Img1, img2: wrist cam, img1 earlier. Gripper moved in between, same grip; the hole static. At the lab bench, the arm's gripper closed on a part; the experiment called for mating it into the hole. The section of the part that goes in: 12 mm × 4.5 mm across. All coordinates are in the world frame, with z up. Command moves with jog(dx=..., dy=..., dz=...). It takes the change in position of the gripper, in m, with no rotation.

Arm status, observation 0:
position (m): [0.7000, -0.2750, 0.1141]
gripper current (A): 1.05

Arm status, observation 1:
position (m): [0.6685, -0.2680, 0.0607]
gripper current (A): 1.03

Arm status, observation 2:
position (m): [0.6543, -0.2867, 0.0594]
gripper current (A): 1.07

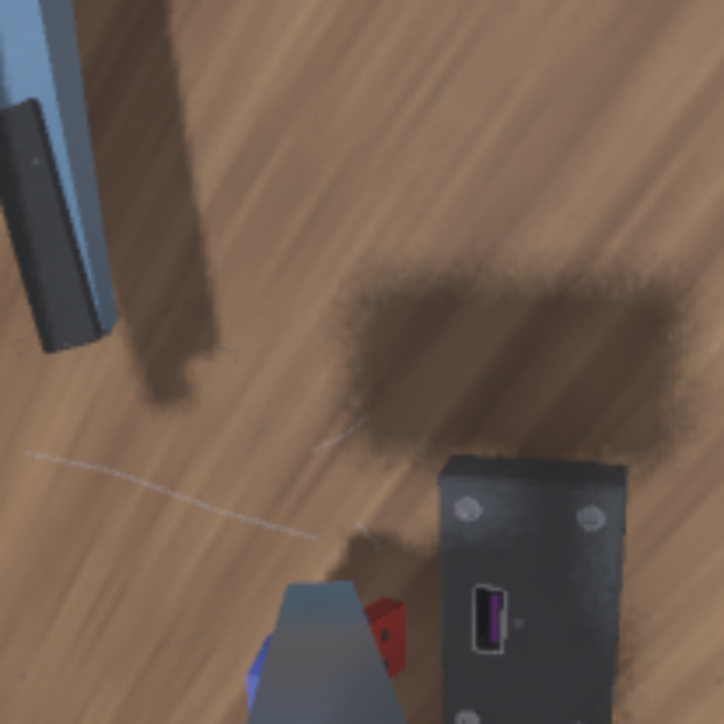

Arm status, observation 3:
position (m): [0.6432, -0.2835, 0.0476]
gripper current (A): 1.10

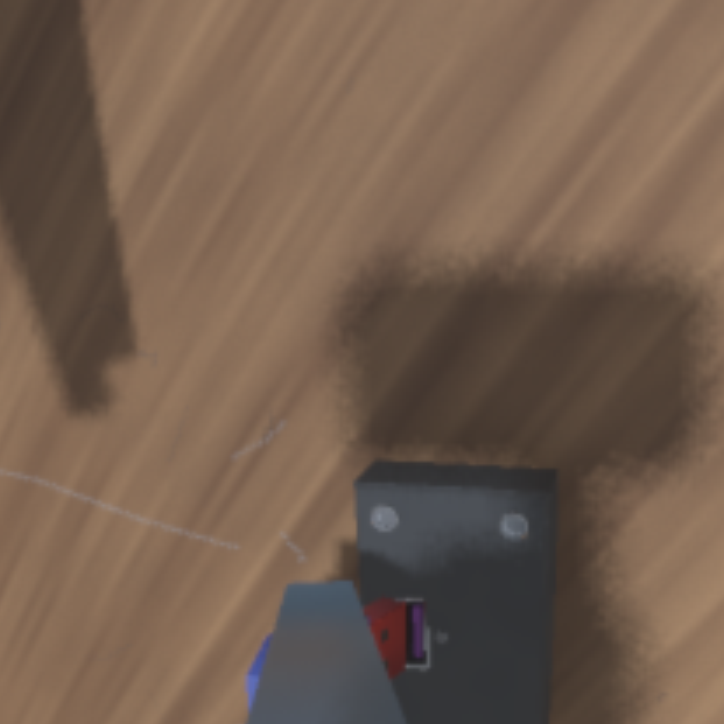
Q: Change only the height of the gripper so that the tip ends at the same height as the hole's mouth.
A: jog(dx=0.0000, dy=0.0000, dz=-0.0109)

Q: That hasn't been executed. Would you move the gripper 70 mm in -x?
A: jog(dx=-0.0700, dy=0.0000, dz=0.0000)
